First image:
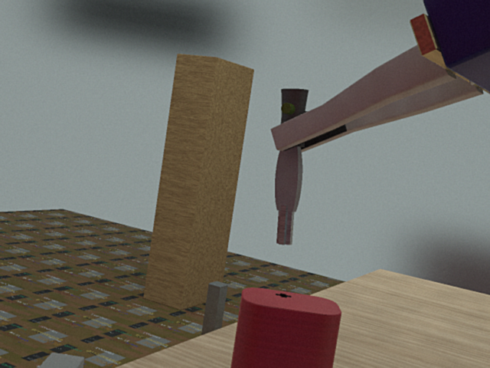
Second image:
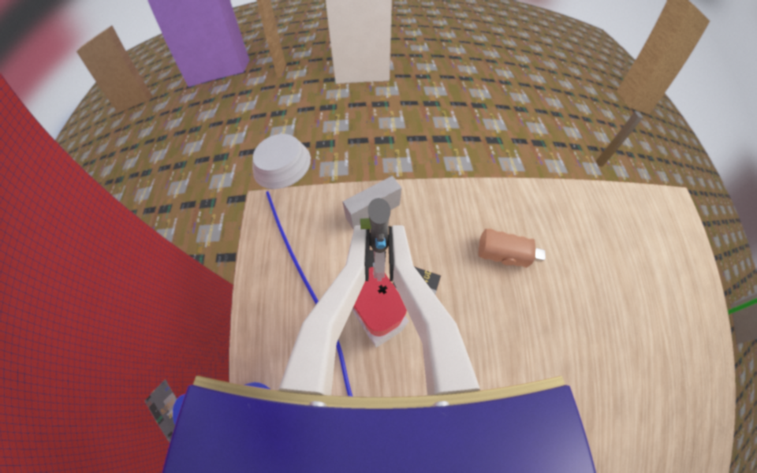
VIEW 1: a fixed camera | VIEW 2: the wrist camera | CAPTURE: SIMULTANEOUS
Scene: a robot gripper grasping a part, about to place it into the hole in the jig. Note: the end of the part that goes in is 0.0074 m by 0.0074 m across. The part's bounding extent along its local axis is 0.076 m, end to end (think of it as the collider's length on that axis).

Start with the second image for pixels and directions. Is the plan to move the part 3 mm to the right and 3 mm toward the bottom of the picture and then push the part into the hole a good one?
Not yet. Swing the part's top 6° toward the bottom of the picture, pivoting on its leading end. Roll it 28° anticlockwise, as seen from its top. Then make that move, and slide it straight in.
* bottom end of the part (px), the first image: (284, 244)
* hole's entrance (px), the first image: (283, 295)
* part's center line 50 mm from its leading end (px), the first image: (291, 143)
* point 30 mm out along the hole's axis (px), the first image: (292, 236)
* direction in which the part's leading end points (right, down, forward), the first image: [-0.07, 1.00, 0.03]
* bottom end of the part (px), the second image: (379, 276)
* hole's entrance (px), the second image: (382, 289)
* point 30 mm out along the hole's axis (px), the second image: (383, 278)
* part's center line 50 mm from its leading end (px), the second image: (379, 239)
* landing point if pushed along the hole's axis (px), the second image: (379, 286)
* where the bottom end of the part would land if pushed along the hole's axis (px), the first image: (276, 294)
